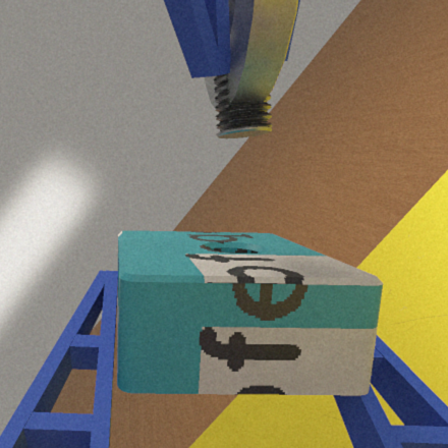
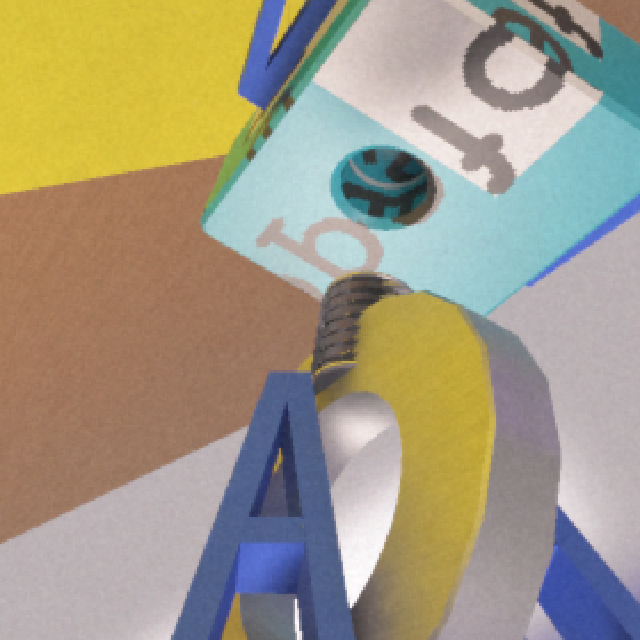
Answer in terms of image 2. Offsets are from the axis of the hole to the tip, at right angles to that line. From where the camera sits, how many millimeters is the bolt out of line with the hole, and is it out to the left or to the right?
1.2 mm, to the right

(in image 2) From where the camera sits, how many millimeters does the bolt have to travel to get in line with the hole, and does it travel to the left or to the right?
1.2 mm, to the left

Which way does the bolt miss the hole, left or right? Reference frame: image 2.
right

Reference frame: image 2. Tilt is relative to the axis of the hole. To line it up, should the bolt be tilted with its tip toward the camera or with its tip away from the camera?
Tilt it 6° with its tip away from the camera.

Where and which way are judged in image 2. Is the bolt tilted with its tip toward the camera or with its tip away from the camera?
It's tilted 6° with its tip toward the camera.

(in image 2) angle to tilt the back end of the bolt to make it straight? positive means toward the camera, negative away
+6°

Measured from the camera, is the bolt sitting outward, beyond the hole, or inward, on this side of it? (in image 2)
Inward

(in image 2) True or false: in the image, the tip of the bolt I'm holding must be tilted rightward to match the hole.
True

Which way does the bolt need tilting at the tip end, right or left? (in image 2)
Right

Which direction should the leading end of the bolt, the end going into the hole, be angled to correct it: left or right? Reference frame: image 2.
right
